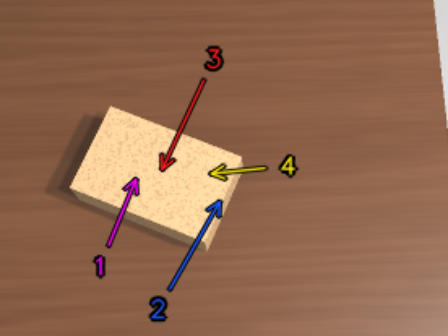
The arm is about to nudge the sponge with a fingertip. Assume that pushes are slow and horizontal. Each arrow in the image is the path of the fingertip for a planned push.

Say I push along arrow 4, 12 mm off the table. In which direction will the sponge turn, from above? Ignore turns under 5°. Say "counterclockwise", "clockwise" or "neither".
neither

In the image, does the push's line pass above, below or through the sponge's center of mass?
Through it

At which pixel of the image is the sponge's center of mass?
(158, 178)

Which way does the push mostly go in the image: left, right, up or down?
left
